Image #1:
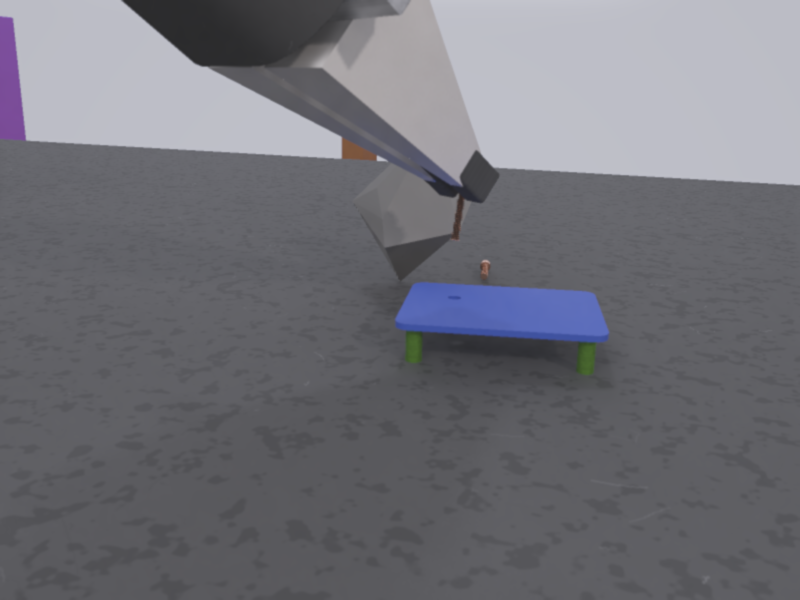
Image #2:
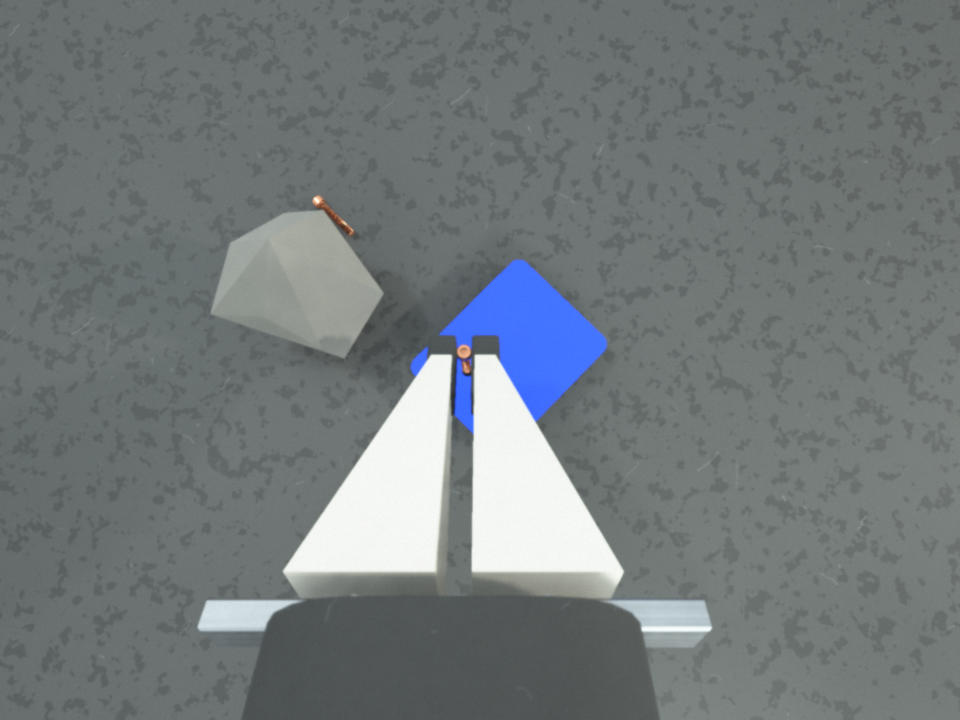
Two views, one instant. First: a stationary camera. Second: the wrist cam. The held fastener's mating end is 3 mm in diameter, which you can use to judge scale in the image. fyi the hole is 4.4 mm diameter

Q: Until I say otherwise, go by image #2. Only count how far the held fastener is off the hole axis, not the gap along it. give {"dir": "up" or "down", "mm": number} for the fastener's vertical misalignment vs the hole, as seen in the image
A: {"dir": "down", "mm": 1}
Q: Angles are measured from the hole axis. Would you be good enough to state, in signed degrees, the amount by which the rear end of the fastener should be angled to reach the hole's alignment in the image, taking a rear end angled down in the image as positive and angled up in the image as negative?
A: +9.4°
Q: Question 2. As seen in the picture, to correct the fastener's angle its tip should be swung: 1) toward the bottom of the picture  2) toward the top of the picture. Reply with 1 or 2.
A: 2
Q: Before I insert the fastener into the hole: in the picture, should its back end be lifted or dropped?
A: Dropped
